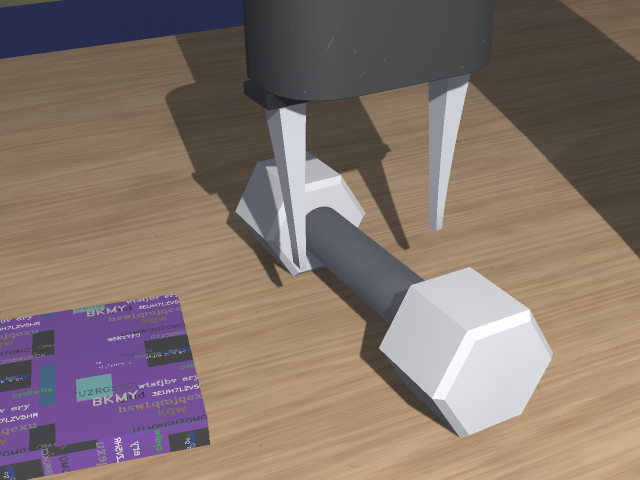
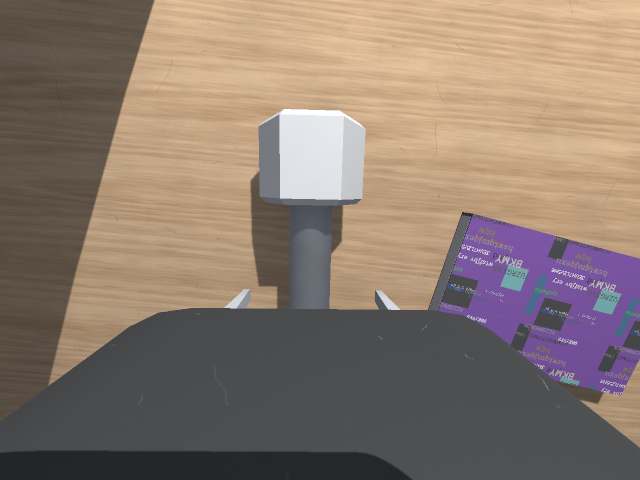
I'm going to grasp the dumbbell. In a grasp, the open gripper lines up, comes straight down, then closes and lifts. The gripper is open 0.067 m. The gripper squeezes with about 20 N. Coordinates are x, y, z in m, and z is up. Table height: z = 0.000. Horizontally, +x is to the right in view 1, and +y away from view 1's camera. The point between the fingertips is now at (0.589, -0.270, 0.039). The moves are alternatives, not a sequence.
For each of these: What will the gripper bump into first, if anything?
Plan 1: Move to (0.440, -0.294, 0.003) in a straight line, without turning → The dumbbell
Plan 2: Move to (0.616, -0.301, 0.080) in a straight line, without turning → Nothing
